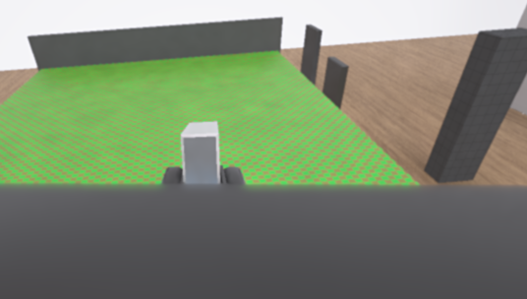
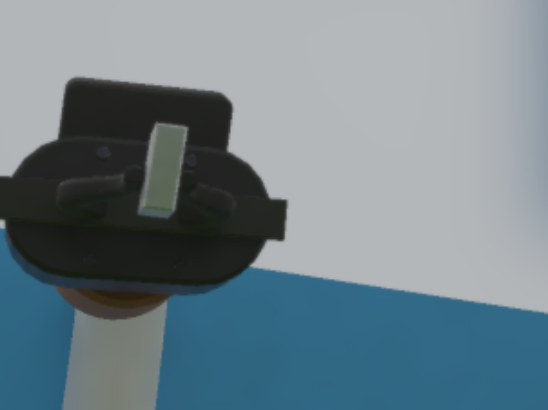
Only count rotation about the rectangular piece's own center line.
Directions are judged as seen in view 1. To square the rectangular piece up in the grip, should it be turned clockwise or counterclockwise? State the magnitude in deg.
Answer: clockwise, 3°
